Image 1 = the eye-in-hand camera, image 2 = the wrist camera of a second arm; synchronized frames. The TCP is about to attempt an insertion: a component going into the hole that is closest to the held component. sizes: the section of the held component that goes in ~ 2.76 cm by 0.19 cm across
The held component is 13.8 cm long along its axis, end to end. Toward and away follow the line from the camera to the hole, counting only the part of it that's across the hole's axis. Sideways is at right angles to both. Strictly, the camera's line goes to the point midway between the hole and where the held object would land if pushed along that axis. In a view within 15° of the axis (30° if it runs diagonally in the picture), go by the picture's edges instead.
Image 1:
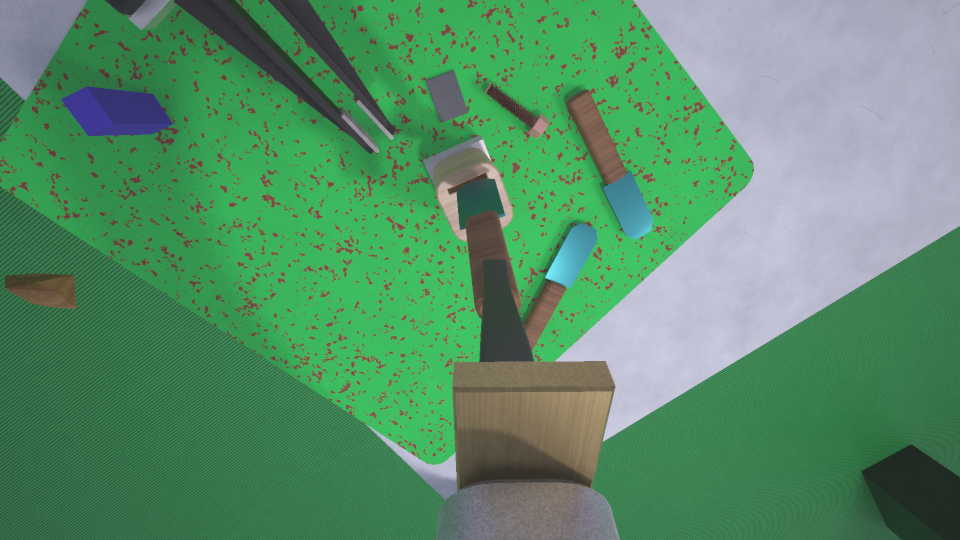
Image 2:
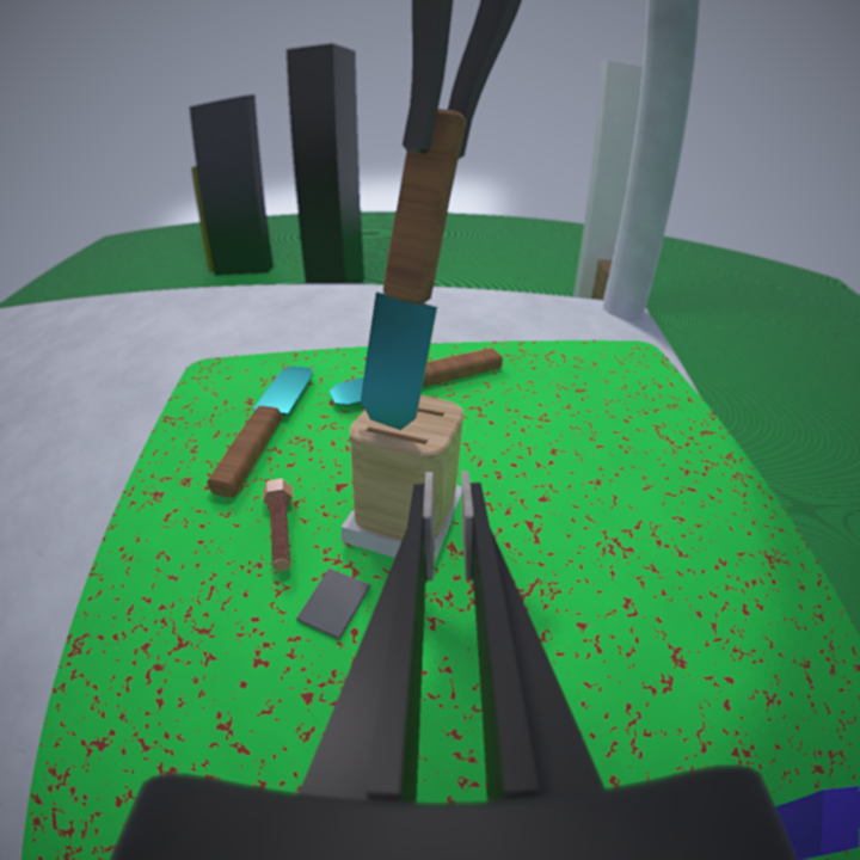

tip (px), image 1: (475, 182)
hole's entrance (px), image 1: (467, 183)
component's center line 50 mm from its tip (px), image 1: (481, 214)
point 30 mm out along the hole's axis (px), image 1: (472, 196)
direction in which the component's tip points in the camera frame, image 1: [-0.08, -0.57, 0.82]
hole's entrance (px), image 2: (396, 435)
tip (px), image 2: (385, 424)
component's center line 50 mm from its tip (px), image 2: (402, 320)
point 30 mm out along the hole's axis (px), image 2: (397, 376)
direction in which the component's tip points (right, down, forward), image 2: [-0.18, 0.87, 0.46]
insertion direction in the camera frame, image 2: [-0.05, 0.85, 0.53]
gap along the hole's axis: 4 mm
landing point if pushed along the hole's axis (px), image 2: (385, 432)
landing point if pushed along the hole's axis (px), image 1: (474, 180)
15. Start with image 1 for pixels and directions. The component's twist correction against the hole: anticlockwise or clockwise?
The twist correction is anticlockwise.
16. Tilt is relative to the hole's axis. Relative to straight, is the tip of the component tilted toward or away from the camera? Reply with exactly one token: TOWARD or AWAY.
TOWARD
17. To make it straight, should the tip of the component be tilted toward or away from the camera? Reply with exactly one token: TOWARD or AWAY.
AWAY
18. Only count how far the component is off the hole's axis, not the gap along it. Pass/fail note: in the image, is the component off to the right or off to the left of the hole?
Off to the right
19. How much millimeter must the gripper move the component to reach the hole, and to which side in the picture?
5 mm to the left
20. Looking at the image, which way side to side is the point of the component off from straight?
Right
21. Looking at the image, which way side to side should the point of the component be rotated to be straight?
Left
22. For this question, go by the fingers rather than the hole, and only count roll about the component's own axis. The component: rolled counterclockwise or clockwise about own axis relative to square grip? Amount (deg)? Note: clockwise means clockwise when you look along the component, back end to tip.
counterclockwise, 18°
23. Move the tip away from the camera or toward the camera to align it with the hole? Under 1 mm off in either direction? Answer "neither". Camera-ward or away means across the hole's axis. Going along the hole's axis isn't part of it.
neither
